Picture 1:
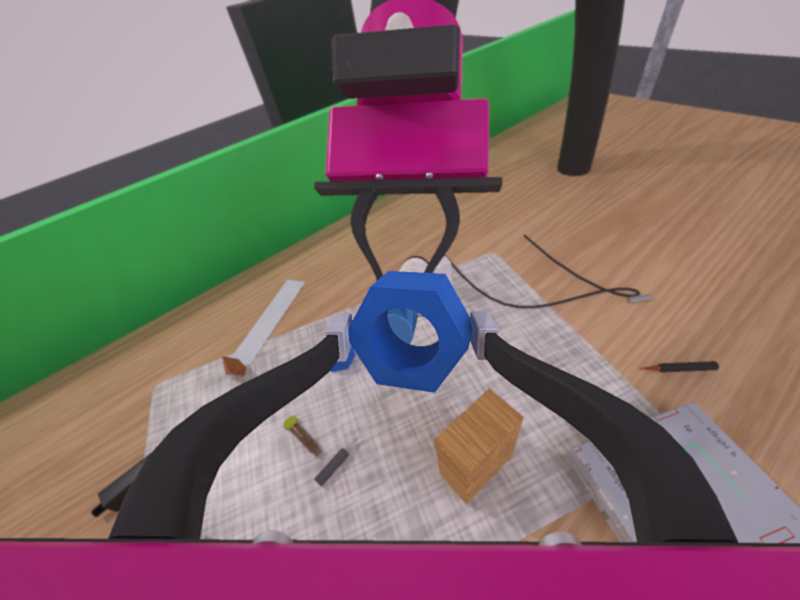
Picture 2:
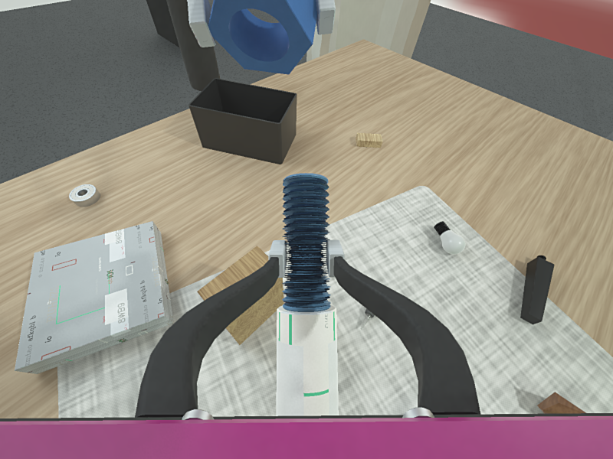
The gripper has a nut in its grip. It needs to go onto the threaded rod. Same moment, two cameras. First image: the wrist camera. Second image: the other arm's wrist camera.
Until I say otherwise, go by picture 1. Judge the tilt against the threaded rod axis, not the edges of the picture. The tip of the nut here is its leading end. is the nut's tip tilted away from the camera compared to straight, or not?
no
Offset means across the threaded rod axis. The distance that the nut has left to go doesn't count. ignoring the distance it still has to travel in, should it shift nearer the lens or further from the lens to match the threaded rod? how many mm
further from the lens, 35.1 mm
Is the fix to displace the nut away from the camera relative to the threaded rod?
Yes
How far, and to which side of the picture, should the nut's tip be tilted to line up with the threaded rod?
7° to the left
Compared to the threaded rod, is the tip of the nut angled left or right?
Right.
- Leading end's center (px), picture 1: (417, 318)
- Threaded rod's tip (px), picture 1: (393, 333)
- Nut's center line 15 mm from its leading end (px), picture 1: (407, 334)
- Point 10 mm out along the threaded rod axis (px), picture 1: (390, 341)
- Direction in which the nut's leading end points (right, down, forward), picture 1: [0.28, -0.34, 0.90]
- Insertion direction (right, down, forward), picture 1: [0.14, -0.33, 0.93]
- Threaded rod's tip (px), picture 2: (305, 180)
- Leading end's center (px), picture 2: (259, 38)
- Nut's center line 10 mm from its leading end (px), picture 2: (263, 17)
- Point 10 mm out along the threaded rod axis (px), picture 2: (305, 161)
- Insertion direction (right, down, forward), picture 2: [0.01, 0.99, -0.11]
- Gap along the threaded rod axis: 5.10 cm
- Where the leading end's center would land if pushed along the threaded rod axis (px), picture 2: (257, 156)
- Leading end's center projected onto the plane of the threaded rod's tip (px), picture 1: (425, 282)
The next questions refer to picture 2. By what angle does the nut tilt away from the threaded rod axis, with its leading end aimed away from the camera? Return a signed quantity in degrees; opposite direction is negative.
-1
